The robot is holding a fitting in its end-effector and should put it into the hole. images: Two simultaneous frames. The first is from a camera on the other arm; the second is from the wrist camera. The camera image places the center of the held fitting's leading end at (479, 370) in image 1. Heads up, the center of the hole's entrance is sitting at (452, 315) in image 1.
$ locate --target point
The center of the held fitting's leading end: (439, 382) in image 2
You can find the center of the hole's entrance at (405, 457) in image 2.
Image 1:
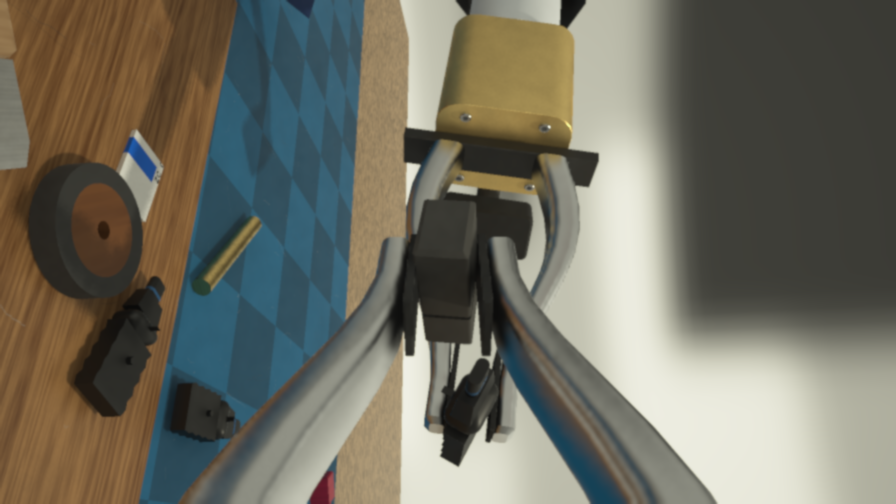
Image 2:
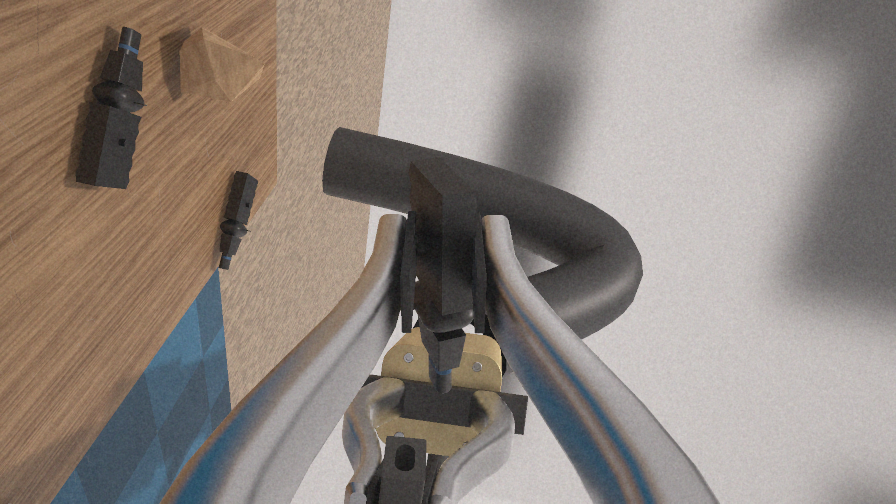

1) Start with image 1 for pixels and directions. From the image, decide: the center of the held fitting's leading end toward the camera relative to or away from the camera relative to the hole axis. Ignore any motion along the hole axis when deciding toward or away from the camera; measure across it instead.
toward

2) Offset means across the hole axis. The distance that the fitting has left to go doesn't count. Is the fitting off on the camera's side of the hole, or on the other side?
the camera's side

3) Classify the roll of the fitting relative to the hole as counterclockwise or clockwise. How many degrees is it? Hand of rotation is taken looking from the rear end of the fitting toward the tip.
counterclockwise, 21°

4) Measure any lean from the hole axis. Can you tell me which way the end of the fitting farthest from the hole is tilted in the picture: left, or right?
Left

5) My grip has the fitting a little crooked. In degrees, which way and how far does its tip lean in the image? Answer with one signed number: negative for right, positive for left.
-6°

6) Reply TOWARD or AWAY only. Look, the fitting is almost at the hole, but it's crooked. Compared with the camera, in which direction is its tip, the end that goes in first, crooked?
TOWARD

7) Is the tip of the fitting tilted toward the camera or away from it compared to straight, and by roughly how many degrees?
Toward the camera, 7°

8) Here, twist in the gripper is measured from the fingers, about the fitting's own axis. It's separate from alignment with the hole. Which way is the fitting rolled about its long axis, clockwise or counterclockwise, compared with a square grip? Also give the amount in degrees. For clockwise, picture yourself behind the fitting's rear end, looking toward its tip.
counterclockwise, 21°
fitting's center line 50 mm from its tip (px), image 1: (465, 428)
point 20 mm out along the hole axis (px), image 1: (455, 355)
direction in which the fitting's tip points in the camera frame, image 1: [0.06, -0.56, -0.83]
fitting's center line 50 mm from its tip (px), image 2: (440, 214)
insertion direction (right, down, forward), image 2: [-0.13, 0.91, 0.40]
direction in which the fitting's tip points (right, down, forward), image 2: [-0.01, 0.87, 0.49]
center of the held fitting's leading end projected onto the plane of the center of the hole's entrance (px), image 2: (428, 458)
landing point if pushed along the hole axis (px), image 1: (477, 319)
